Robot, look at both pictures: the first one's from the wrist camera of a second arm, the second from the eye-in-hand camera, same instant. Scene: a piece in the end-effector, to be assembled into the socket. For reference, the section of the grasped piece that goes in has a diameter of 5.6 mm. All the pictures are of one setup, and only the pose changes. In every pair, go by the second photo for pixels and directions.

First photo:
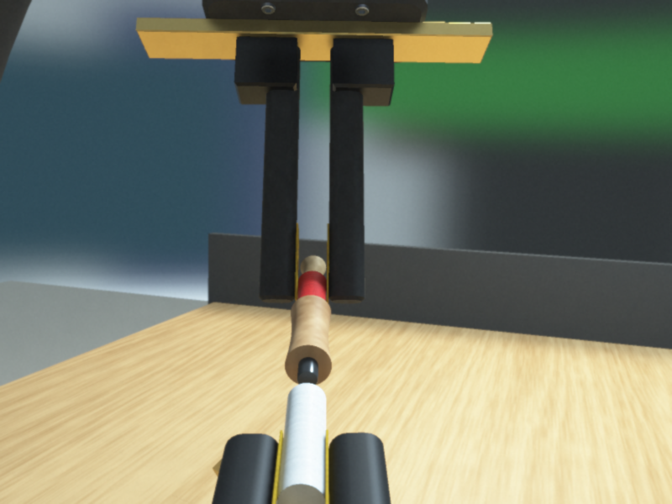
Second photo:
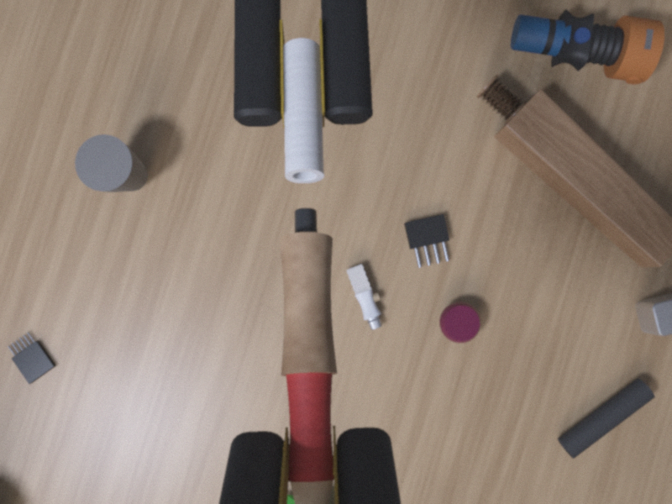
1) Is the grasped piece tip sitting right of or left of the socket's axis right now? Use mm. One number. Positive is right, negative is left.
0

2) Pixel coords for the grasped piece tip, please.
(305, 211)

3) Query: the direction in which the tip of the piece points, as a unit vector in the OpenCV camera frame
[-0.03, -0.96, 0.26]

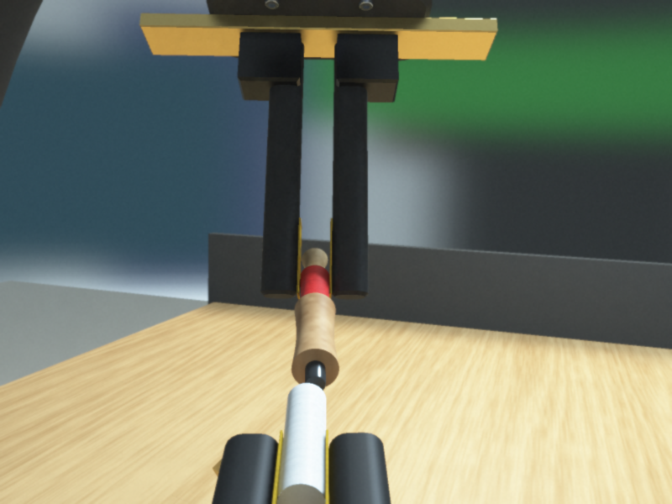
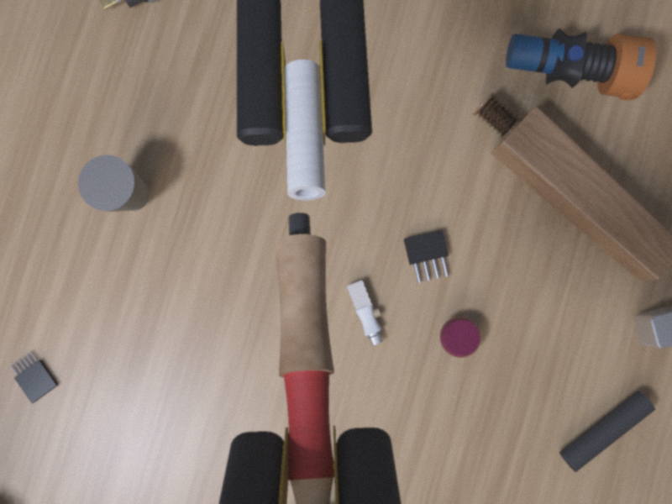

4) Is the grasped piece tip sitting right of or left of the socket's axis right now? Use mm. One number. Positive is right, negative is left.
-2

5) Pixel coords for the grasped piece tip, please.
(299, 216)

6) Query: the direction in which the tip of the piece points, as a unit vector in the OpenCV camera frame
[-0.06, -0.94, 0.33]

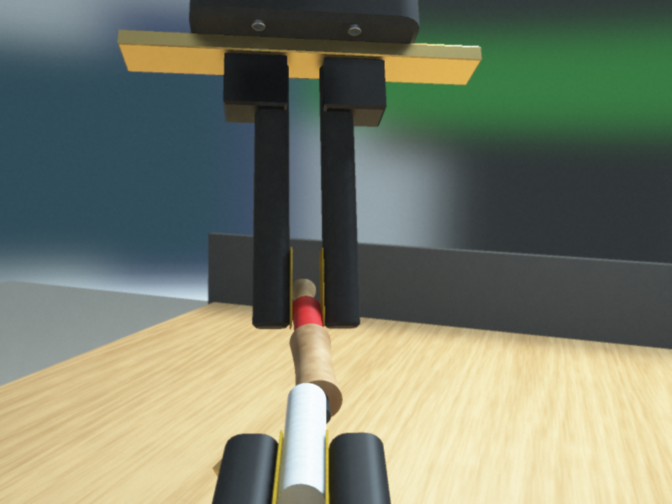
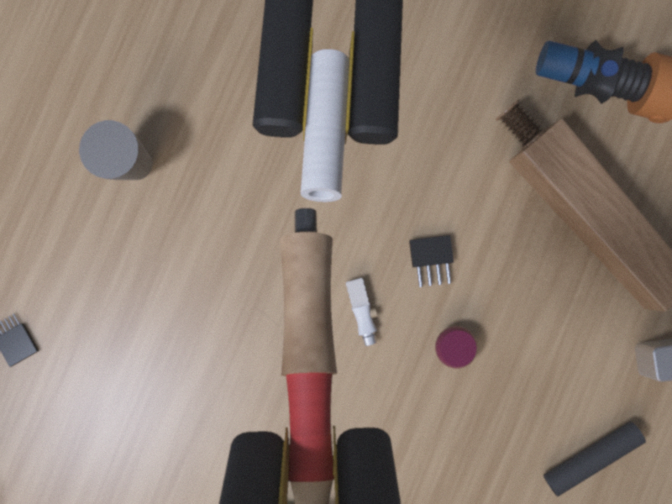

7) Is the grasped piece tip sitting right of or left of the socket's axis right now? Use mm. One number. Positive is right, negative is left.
-3

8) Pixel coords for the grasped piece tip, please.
(305, 211)

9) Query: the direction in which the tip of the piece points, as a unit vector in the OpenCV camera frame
[-0.03, -0.96, 0.26]
